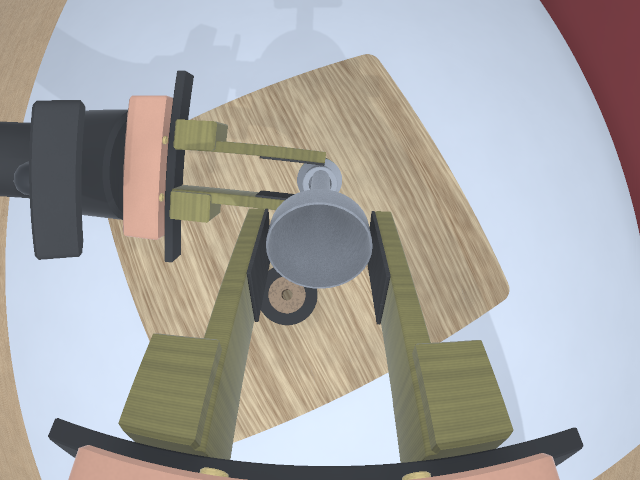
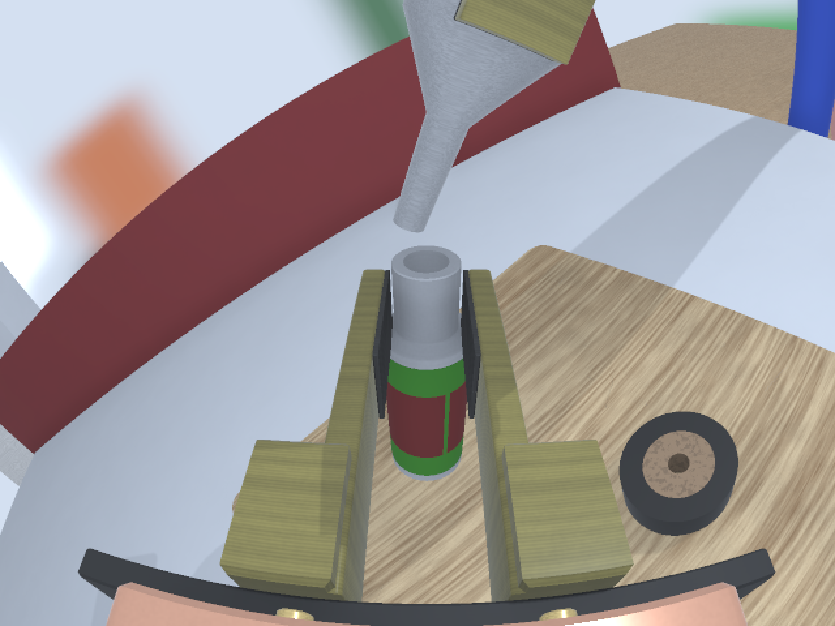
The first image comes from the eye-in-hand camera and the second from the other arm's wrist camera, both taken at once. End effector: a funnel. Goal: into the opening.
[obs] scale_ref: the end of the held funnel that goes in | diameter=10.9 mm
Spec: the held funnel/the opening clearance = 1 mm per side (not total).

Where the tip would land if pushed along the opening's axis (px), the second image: (409, 261)
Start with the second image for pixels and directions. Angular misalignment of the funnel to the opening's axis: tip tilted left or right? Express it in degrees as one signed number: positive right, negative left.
-20
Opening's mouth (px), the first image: (320, 184)
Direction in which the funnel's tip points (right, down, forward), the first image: [-0.01, -0.57, 0.82]
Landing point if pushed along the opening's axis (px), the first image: (320, 176)
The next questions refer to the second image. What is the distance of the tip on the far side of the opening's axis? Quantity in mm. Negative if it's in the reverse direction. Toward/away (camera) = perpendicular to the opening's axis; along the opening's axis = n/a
-0.4
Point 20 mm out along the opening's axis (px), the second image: (425, 193)
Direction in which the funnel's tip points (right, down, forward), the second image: [-0.33, 0.77, 0.55]
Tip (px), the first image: (320, 177)
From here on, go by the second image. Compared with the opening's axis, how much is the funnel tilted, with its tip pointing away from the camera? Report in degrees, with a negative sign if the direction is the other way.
-1
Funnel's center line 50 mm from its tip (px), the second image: (478, 42)
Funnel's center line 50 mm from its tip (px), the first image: (319, 230)
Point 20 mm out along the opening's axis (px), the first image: (320, 188)
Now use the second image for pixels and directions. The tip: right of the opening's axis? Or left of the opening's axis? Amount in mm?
Left, 4.6 mm
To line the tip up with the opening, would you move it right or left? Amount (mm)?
Right, 4.6 mm
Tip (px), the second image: (408, 224)
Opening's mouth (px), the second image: (426, 261)
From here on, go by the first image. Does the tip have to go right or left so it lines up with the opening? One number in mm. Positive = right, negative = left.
-0.1
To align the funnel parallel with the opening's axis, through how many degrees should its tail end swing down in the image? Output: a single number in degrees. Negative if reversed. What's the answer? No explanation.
-20
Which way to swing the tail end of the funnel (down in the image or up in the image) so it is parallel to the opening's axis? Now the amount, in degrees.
Up, 20°
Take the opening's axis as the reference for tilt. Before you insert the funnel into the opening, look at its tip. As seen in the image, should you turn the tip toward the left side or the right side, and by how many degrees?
The left side, 2 degrees
